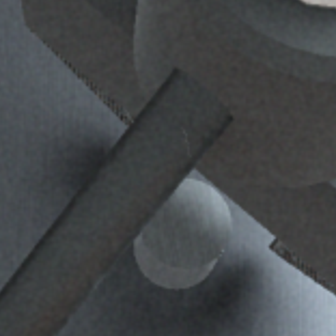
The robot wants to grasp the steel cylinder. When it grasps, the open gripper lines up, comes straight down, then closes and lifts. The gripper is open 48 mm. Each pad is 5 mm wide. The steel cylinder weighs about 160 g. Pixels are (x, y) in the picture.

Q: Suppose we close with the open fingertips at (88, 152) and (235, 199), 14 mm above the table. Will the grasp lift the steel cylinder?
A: No.
